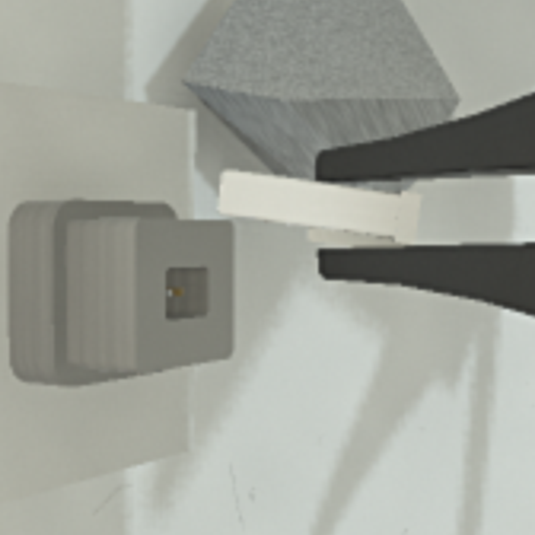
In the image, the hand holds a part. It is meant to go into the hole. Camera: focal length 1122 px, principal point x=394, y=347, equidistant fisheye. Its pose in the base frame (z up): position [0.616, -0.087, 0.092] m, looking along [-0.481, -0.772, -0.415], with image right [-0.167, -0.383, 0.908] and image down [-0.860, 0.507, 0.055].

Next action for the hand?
Swing the part's rear end 7 degrees up in the image and 27 degrees towards the camera, pivoting on its tip. Move the part 10.4 mm down in the image and 0.8 mm towards the camera. Then guide it straight in.
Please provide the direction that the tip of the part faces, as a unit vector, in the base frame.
[0.31, 0.35, -0.88]
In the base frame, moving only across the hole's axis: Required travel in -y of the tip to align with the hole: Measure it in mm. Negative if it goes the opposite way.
-5.3
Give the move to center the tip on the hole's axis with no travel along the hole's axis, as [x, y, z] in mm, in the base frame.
[-8.9, 5.3, 0.0]
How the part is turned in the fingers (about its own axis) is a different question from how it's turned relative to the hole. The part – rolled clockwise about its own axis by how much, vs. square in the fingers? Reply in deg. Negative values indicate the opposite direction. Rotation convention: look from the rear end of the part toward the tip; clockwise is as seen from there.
-3
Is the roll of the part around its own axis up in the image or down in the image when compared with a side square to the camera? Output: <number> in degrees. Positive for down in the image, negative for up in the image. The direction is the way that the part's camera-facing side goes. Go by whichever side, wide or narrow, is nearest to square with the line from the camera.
1
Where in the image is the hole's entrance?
x=187, y=292
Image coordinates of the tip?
x=223, y=191
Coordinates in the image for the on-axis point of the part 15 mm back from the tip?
x=370, y=211
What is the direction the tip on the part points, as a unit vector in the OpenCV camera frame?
[-0.99, -0.14, -0.05]
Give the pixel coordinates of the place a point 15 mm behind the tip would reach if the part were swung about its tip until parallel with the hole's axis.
x=355, y=190
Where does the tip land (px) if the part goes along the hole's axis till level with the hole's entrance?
x=193, y=192
